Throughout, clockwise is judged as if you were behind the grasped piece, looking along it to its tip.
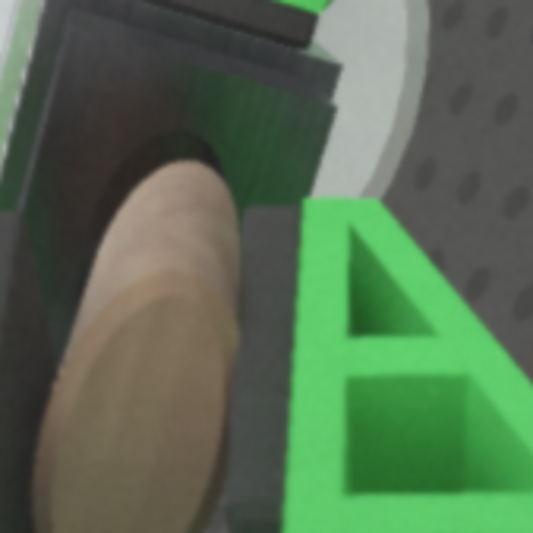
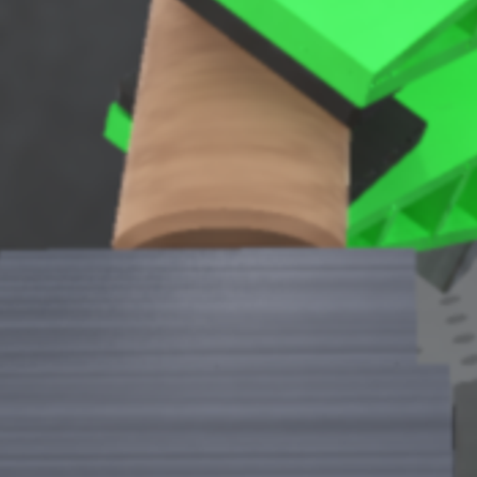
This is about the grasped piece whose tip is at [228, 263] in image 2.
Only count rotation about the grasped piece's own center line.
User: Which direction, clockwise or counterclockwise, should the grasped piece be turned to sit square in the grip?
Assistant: counterclockwise
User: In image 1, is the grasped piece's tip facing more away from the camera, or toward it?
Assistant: away
